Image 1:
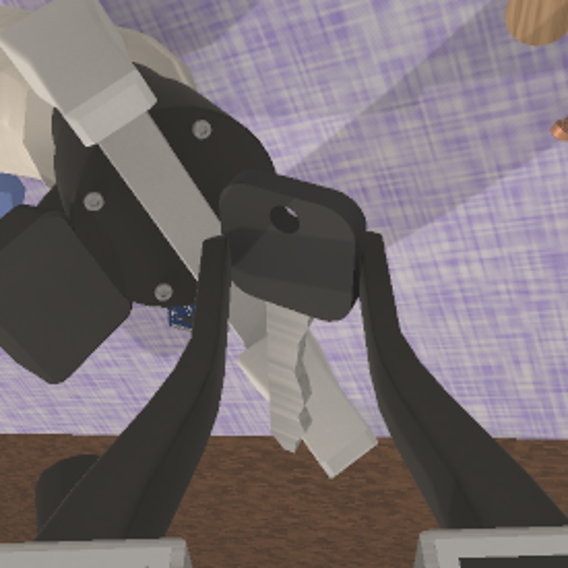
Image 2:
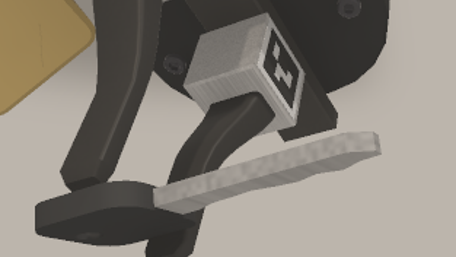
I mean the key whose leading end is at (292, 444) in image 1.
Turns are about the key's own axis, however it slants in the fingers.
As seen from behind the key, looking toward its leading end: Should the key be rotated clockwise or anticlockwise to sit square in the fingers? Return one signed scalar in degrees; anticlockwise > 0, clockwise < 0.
27.5
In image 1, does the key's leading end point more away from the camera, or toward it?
away
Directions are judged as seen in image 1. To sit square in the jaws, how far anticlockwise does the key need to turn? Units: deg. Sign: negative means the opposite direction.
27.5
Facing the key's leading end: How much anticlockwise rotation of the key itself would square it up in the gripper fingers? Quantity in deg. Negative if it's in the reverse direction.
-27.5
